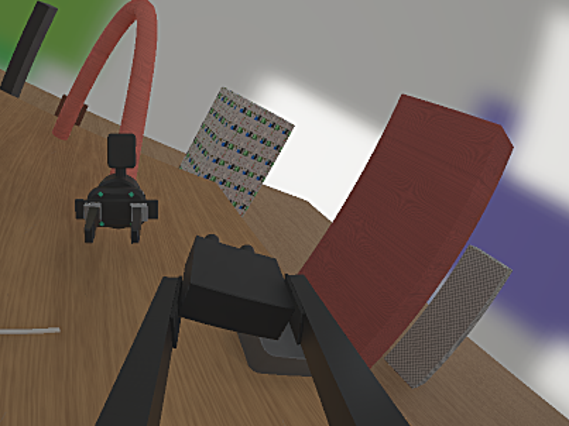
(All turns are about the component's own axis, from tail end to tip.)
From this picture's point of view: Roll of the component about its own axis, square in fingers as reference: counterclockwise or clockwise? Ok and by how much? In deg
clockwise, 19.4 deg
